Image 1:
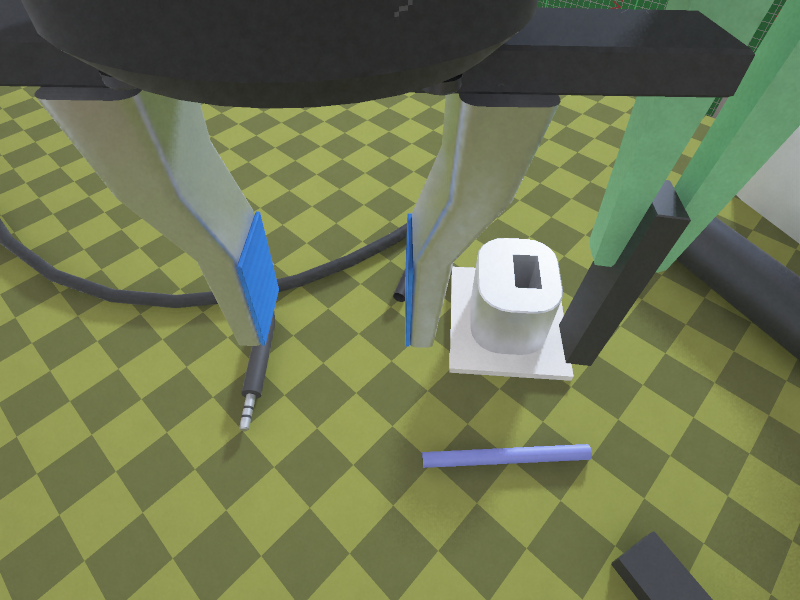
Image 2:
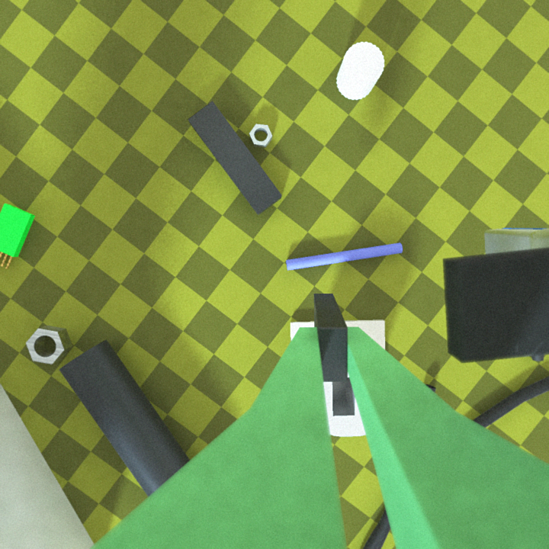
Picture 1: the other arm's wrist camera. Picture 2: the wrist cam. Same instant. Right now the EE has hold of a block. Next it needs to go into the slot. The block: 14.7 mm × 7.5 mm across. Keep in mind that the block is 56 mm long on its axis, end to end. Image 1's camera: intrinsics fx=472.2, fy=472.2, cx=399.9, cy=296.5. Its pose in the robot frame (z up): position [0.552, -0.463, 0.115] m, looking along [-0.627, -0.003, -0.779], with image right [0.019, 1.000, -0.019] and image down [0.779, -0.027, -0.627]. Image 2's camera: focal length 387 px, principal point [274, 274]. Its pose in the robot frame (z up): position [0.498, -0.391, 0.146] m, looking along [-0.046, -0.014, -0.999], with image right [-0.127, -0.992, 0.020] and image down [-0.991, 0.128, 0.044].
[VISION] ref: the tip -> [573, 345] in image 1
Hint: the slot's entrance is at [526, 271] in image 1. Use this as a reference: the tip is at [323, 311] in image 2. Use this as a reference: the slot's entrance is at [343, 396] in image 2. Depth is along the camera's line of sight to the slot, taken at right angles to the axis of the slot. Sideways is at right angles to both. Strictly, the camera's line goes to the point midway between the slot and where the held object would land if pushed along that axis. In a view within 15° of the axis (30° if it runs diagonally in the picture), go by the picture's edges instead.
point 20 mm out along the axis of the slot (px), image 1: [538, 232]
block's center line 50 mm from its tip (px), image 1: [651, 217]
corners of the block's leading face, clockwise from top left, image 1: [558, 325], [581, 328], [590, 366], [565, 363]
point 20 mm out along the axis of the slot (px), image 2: [354, 415]
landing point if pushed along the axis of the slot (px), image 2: [320, 308]
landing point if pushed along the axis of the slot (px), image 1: [566, 361]
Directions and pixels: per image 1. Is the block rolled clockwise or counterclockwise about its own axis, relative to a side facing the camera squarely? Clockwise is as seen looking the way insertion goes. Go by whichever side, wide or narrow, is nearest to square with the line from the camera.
counterclockwise
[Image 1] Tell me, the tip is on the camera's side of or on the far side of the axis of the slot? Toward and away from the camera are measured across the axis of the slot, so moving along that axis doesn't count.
camera's side
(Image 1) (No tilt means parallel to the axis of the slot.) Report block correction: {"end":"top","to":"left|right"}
{"end":"top","to":"left"}
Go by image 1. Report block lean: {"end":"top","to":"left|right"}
{"end":"top","to":"right"}
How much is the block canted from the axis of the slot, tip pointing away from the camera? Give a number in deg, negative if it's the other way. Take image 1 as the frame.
-6
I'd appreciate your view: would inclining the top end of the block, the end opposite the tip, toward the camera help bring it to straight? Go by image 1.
Yes
